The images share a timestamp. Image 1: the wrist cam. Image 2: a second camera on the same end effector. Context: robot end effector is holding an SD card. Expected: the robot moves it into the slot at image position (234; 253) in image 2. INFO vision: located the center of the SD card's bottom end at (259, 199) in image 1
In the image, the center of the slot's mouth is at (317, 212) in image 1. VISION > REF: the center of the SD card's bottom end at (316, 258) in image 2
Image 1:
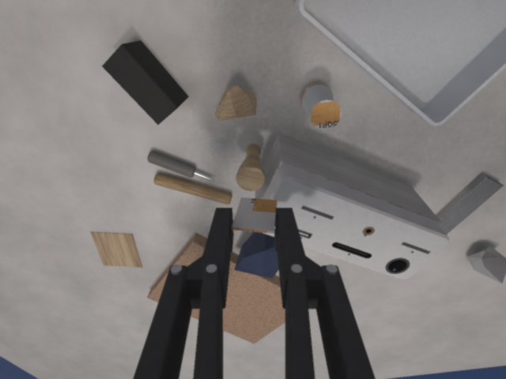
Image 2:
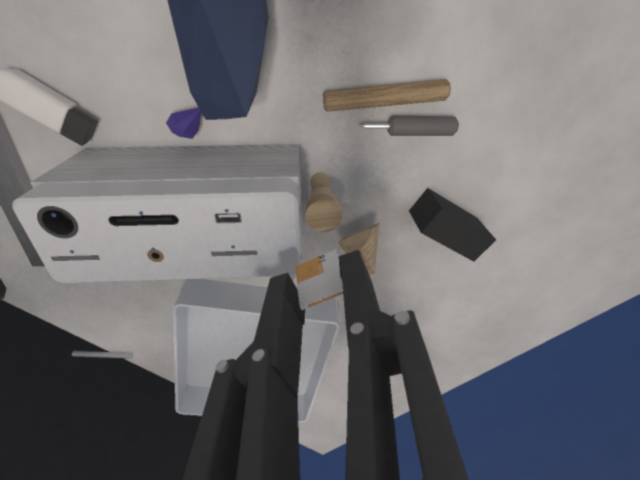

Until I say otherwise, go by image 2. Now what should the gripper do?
Tilt the SD card's rear end 5 degrees to the left, pivoting on its leading end. Twist it 22 degrees clockwise, as seen from its rear end. Shift the SD card 44 mm to the left and 8 mm further from the camera. Then push it straight in.

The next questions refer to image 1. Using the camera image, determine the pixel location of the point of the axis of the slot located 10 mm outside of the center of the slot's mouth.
(319, 221)

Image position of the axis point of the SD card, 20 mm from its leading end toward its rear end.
(255, 217)

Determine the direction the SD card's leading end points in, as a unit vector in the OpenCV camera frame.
[0.13, -0.52, 0.84]

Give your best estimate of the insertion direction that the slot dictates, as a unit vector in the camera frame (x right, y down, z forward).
[0.05, -0.55, 0.83]

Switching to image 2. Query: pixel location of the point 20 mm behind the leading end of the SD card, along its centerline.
(321, 282)

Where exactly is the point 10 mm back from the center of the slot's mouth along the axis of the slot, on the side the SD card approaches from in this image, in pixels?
(231, 264)

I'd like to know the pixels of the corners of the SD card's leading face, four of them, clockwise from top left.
(294, 265), (336, 248), (338, 251), (296, 268)

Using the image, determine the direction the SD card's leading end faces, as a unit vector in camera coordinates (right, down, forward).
[-0.14, -0.54, 0.83]

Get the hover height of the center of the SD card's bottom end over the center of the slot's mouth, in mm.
9 mm

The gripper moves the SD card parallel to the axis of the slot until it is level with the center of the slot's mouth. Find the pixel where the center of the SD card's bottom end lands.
(315, 249)

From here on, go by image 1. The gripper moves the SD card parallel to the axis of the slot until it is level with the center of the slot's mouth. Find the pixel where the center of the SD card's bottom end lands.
(259, 192)

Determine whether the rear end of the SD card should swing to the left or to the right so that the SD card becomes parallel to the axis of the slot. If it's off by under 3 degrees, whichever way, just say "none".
right

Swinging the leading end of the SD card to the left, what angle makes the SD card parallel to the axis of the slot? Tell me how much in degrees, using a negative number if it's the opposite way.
5
